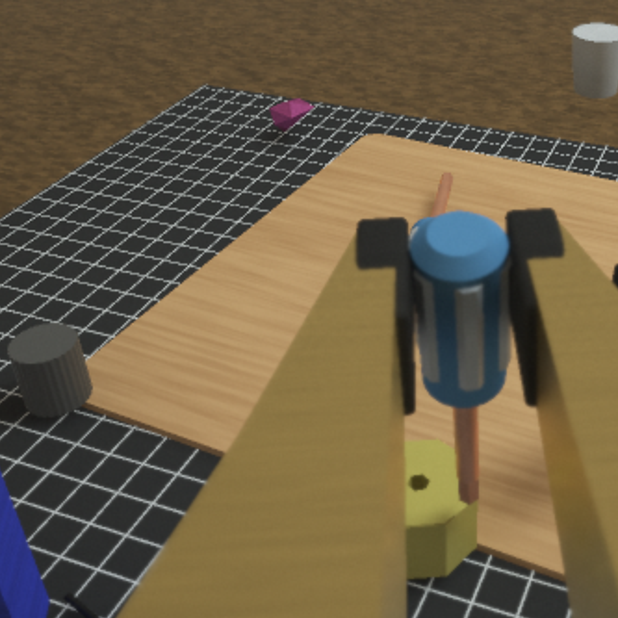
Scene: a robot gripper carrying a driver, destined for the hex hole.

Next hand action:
Tilt the driver's tail end 13 degrees away from the camera, pivoting on its bottom. Roll it 21 degrees clockwise, as seen from its tail end. Shift the driver 12.5 mm left and 11.5 mm away from the camera. Then guide it straight in.
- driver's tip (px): (468, 495)
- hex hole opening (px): (418, 482)
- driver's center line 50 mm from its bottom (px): (463, 370)
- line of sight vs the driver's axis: 30 degrees
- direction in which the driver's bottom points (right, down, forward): [0.03, 0.70, 0.72]
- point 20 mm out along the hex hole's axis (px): (416, 425)
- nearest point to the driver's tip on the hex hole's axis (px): (417, 461)
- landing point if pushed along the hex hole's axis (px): (468, 516)
